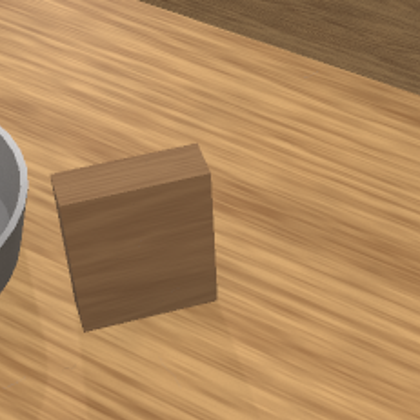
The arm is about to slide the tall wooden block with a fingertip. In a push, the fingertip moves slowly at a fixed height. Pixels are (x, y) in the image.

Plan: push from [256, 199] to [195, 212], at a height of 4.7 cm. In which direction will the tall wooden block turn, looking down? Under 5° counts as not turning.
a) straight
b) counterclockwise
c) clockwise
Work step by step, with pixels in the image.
In the image, it goes mostly left.
The center of mass is at [138, 241]. Projected to the push's height, it's at [136, 226].
The push's line passes through the center of mass.
Pushing left, through the center of mass, slides it with almost no turn.
Answer: a
